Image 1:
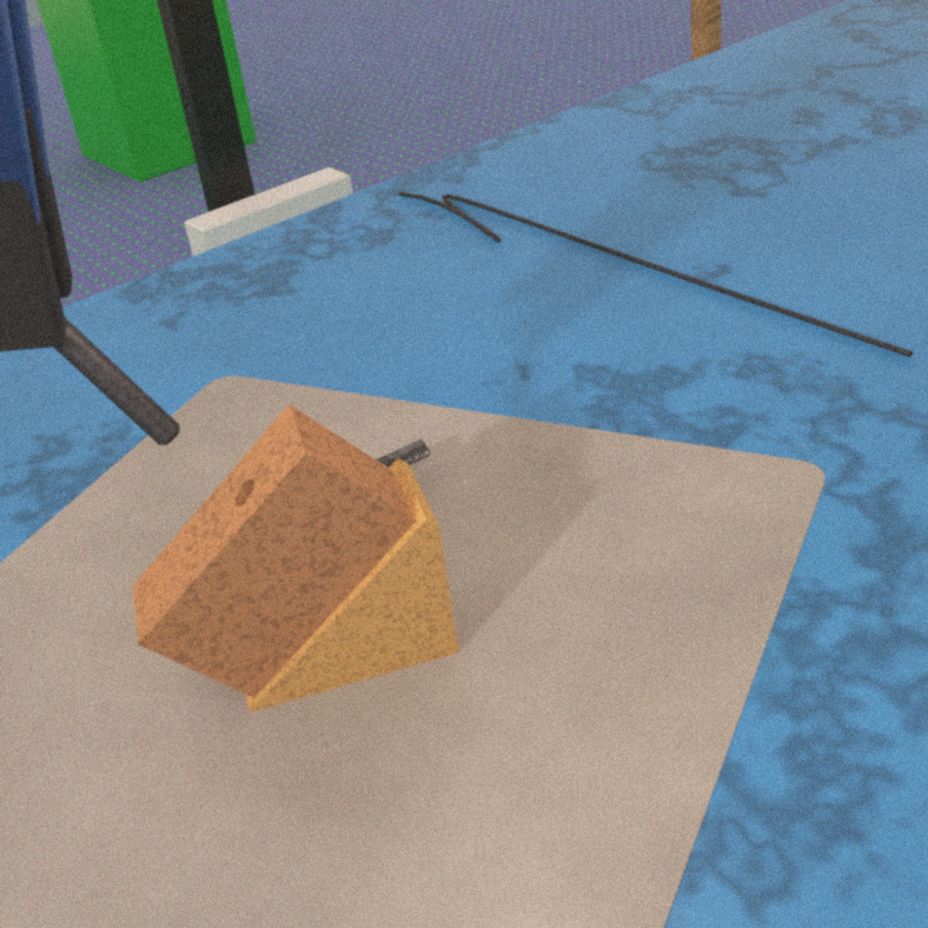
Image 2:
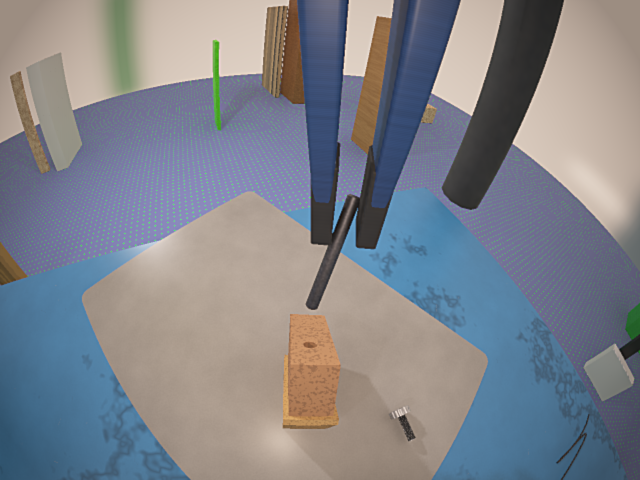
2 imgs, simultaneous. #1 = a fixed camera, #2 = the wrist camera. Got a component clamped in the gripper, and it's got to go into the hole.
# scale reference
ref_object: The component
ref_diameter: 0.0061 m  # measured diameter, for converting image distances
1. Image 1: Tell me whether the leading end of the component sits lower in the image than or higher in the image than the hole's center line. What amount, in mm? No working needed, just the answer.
2.5 mm higher
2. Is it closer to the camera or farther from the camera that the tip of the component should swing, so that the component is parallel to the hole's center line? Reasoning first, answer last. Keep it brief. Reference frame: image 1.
If it were straight, the component would be seen about 70° from end-on
It's seen about 81° from end-on
Its back end leans 81 - 70 = 11° farther from the camera, so its tip points closer to the camera
=> Farther
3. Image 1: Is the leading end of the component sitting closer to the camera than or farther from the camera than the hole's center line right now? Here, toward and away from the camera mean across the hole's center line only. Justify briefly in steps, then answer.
Image 1: tip at (172, 438), hole at (244, 492)
Image 2: tip at (310, 307), hole at (310, 344)
Let g be the gap along the axis, d the offset away from image 1's camera, and s the offset downward in image 1
s ≈ -2.5 mm
In image 1 it looks 18.7 mm out along the axis: 0.91 g + 0.41 d = 18.7
In image 2 it looks -1.1 mm across the axis (right is positive): 0.87 d - 0.49 s = -1.1
Solving: g = 21.8 mm, d = -2.7 mm
=> Closer
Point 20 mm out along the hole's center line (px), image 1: (169, 449)
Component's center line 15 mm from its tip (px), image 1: (119, 388)
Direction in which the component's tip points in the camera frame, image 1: [0.65, 0.68, 0.34]
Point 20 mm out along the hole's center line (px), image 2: (313, 308)
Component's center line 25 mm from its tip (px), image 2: (329, 259)
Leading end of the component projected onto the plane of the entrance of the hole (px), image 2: (307, 347)
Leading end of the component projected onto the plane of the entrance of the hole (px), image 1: (254, 485)
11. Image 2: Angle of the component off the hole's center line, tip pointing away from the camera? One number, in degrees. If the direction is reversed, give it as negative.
+6
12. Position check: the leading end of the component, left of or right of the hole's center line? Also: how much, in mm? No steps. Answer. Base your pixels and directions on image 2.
1.1 mm left
